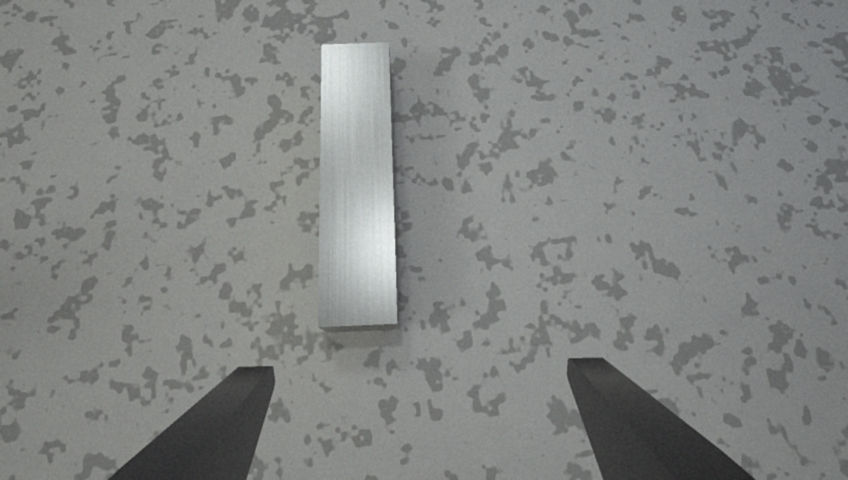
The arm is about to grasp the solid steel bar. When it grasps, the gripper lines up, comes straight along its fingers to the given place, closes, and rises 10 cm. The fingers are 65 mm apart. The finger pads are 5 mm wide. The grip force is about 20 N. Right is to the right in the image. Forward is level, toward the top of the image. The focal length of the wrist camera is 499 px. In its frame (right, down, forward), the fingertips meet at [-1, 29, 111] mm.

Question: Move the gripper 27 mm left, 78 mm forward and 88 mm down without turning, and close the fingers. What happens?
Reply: It's held firmly, and lifts cleanly.

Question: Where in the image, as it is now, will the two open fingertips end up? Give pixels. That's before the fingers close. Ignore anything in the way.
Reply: [285, 193] and [434, 189]

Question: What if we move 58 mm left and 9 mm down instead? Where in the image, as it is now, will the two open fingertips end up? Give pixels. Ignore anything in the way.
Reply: [43, 374] and [316, 367]

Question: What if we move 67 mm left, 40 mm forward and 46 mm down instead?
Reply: [120, 252] and [316, 248]
